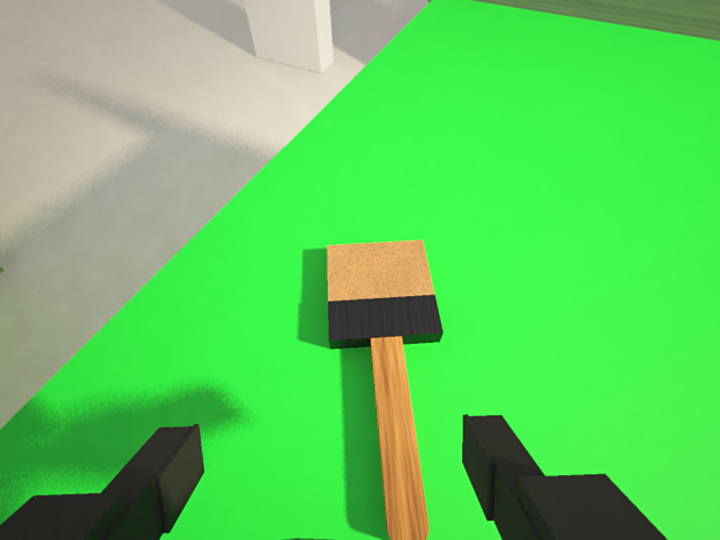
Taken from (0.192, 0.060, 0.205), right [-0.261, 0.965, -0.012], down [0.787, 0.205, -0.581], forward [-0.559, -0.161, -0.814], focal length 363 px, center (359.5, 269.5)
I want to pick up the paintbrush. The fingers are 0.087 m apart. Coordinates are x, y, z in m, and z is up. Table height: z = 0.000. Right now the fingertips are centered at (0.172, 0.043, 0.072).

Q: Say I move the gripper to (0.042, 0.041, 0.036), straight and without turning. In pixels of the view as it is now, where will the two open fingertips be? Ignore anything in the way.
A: (327, 233) and (468, 228)

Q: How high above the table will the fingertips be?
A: 0.036 m

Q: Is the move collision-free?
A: Yes
